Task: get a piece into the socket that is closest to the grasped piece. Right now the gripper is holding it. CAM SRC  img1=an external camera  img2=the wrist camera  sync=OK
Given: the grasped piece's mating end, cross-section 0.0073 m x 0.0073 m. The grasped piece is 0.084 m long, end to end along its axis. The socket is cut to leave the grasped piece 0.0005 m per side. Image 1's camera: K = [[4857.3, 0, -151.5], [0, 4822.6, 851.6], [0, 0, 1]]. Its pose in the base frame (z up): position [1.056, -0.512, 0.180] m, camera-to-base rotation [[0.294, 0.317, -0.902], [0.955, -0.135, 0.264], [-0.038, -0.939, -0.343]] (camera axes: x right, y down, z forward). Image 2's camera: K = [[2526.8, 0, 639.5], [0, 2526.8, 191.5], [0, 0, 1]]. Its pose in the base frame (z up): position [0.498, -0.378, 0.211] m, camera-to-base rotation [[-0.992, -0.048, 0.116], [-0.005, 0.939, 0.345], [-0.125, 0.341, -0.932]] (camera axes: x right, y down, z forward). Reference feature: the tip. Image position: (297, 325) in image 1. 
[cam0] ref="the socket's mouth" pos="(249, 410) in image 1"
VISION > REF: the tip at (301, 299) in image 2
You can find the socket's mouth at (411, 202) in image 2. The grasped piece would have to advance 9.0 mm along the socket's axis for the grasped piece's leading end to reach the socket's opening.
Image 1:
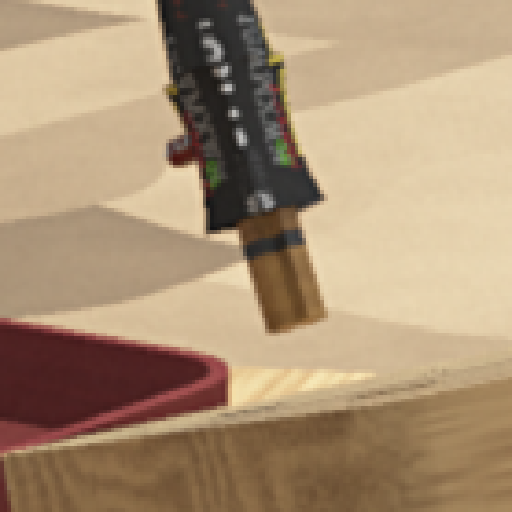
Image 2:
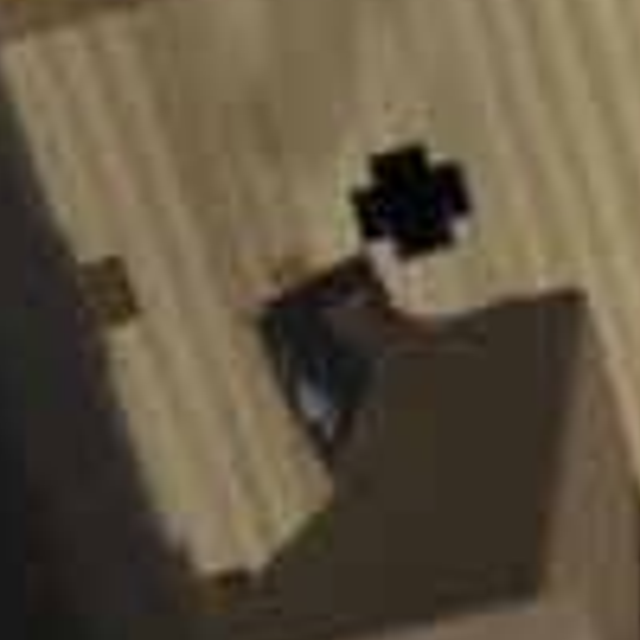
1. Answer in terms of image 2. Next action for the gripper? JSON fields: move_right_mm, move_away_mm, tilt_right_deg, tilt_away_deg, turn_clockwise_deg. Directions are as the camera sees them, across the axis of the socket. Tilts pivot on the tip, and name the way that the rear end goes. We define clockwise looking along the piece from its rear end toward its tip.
{"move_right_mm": 9.1, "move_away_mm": -3.7, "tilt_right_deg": -10, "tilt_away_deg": 2, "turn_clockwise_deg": 9}

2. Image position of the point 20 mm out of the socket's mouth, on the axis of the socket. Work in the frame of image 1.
(218, 243)

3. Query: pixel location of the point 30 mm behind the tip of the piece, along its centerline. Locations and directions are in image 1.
(226, 80)

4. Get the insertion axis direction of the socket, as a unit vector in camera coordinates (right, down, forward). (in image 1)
[0.19, 0.98, 0.11]

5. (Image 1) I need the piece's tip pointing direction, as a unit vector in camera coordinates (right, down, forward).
[0.27, 0.96, -0.05]

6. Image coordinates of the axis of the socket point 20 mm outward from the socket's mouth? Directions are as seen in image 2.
(428, 281)

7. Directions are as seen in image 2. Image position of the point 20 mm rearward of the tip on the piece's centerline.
(359, 376)

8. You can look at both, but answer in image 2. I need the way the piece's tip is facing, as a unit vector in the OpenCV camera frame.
[-0.32, -0.22, 0.92]

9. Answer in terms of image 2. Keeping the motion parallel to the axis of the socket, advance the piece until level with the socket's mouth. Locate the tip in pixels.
(299, 263)

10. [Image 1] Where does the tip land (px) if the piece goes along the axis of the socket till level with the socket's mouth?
(311, 401)

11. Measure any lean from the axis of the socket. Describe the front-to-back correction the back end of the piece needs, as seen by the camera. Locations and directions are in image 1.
Leaning toward the camera

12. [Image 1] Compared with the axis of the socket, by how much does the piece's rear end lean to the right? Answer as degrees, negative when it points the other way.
-6

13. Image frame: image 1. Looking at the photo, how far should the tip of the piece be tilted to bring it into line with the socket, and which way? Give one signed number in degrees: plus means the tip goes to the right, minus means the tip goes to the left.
-6°
